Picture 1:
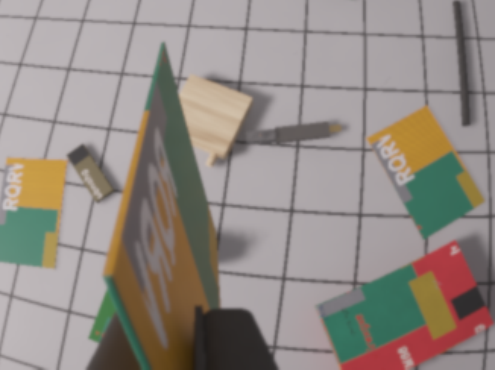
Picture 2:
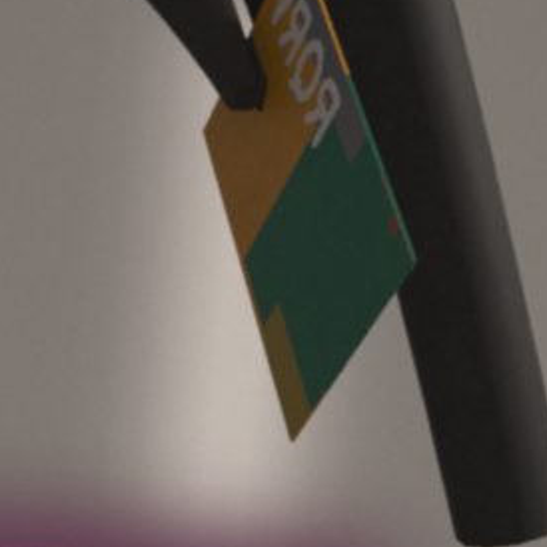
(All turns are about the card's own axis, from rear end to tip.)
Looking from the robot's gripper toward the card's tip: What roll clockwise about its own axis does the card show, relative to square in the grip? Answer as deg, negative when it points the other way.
-14

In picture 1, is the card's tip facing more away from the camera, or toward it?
Away

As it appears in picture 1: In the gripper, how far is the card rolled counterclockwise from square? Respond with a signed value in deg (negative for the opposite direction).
14

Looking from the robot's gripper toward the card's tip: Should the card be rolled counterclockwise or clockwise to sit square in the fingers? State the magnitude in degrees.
Clockwise, 14°
